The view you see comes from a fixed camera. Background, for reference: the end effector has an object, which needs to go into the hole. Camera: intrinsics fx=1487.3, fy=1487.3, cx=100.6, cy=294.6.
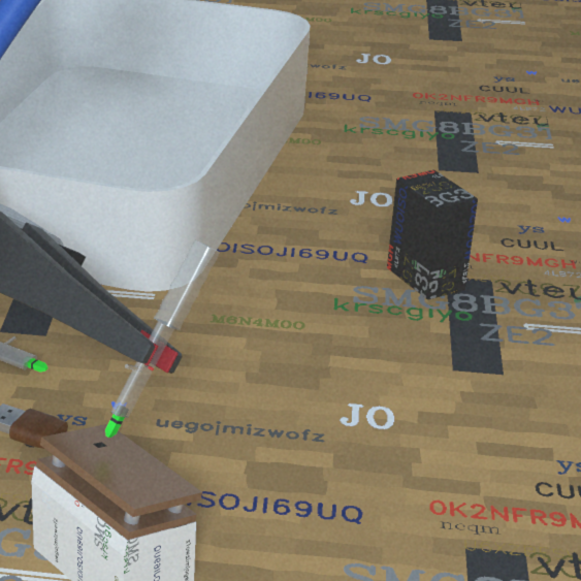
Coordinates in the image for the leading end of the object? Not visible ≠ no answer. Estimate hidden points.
(108, 436)

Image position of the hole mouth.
(100, 444)

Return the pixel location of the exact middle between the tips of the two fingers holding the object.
(162, 359)

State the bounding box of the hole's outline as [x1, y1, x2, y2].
[92, 441, 107, 448]

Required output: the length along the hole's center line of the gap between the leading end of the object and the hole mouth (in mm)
5.0 mm

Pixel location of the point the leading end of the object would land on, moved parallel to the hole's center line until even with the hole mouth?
(105, 449)

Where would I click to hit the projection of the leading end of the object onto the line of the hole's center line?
(102, 432)

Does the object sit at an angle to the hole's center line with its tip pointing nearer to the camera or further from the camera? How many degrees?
nearer, 15 degrees

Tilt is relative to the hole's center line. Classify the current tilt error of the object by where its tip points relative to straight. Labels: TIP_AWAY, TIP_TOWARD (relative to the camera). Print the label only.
TIP_TOWARD

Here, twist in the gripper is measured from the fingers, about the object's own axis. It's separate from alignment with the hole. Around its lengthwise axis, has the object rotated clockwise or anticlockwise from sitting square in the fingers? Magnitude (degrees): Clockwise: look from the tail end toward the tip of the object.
Unclear from this view: probably between 14 degrees clockwise and 30 degrees anticlockwise. I'd look again from closer, or from another side.

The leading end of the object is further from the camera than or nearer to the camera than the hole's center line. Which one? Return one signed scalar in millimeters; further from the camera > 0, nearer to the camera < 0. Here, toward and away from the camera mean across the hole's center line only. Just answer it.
-2.4

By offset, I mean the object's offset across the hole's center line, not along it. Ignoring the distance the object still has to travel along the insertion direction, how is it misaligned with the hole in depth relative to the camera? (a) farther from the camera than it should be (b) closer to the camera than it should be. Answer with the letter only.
b

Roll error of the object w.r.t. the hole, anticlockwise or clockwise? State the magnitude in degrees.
Hard to tell from this view: somewhere between 8 degrees clockwise and 36 degrees anticlockwise. A closer look or another angle would help.
